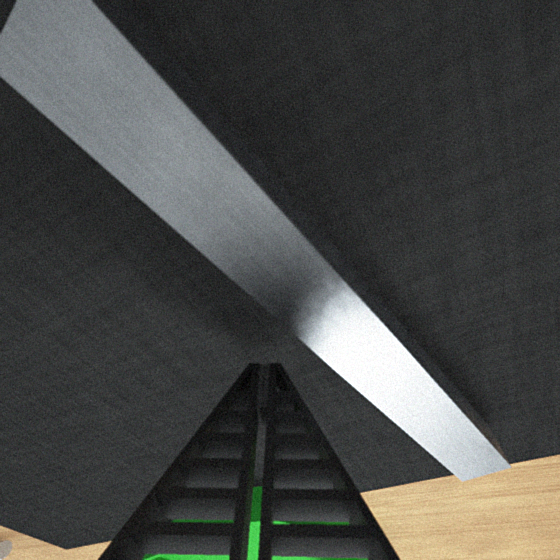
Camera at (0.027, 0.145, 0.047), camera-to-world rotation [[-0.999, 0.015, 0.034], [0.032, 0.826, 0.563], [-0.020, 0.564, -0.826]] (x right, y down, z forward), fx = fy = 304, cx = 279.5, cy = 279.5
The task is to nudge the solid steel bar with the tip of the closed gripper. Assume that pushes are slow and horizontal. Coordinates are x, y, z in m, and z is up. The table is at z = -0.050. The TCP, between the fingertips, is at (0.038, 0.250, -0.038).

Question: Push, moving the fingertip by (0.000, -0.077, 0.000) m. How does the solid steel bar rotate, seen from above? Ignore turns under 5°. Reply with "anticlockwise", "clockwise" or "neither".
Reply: clockwise
